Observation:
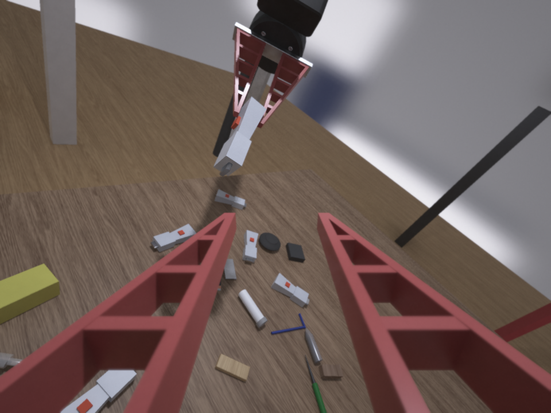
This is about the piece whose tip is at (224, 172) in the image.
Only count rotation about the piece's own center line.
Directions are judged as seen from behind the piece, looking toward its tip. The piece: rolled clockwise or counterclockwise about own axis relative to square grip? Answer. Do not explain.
counterclockwise
